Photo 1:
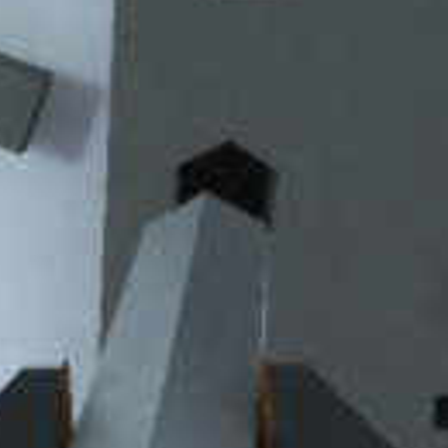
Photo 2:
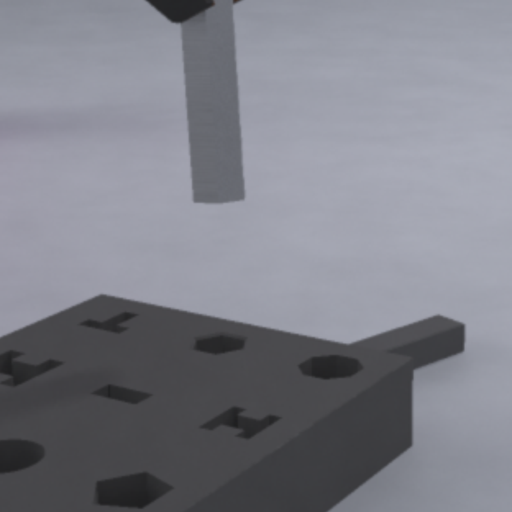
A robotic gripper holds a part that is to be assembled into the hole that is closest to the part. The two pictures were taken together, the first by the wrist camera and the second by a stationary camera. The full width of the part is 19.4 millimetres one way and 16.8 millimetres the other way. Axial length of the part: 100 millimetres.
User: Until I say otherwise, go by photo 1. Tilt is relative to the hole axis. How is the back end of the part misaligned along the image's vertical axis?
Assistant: Tilted down
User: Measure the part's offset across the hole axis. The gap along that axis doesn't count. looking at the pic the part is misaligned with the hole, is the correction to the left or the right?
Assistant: to the right
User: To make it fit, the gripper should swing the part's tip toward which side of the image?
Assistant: Left
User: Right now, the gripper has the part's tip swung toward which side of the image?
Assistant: Right
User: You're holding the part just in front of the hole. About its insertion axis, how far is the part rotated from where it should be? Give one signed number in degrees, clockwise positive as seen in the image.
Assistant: -4°
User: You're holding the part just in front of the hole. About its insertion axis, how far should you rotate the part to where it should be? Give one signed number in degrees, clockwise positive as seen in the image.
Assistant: +4°
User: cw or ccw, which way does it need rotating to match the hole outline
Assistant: cw
